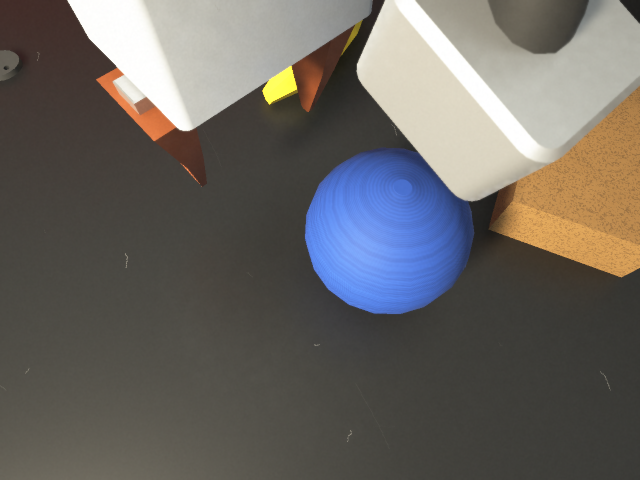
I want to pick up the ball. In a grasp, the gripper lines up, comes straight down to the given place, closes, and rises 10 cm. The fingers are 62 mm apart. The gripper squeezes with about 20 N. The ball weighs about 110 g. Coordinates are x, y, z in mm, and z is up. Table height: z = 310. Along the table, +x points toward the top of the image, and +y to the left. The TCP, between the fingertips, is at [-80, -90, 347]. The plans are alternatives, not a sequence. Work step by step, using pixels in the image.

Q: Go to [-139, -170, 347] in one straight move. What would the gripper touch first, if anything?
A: Path of the gripper's tip: [256, 143] to [438, 259]
Height above the table: 37 mm to 37 mm
After 50 mm, a finger hits the ball at [397, 159].
Answer: The ball

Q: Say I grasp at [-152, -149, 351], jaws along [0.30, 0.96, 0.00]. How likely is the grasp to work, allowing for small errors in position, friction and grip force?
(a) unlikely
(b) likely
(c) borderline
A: Open fingertips: [316, 263] and [470, 308]
Their height above the table: 41 mm
Way in: a finger hits the ball at [318, 252].
Answer: a

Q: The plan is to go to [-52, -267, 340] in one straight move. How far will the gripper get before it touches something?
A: Path of the gripper's tip: [256, 143] to [598, 111]
Height above the table: 37 mm to 30 mm
After 61 mm, a finger hits the ball at [339, 165].
Answer: About 61 mm
